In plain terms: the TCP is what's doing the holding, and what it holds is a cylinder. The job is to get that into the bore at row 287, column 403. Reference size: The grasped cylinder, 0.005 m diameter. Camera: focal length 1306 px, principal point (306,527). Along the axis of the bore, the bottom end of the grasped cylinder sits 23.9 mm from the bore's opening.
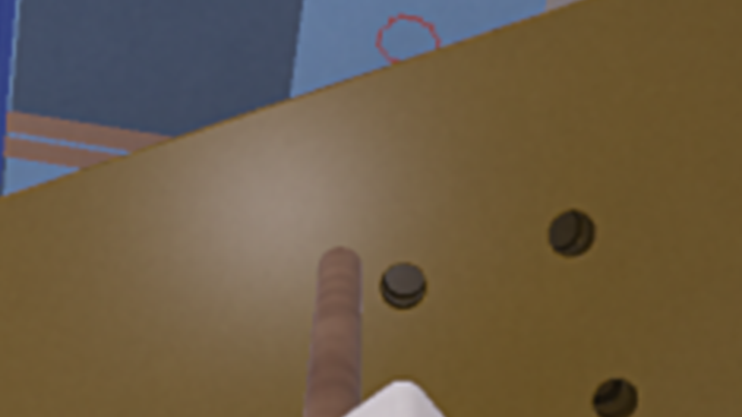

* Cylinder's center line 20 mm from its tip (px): (336,341)
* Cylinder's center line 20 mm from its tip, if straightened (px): (328,284)
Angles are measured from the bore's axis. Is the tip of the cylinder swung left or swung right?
It's swung left.
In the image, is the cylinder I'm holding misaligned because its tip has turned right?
No
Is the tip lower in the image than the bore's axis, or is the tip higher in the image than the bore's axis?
Higher
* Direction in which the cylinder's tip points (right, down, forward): [0.04, -0.53, 0.85]
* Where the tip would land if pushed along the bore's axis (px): (351,253)
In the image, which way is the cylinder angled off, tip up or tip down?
Tip up
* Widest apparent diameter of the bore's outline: 46 px
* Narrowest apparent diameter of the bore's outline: 45 px
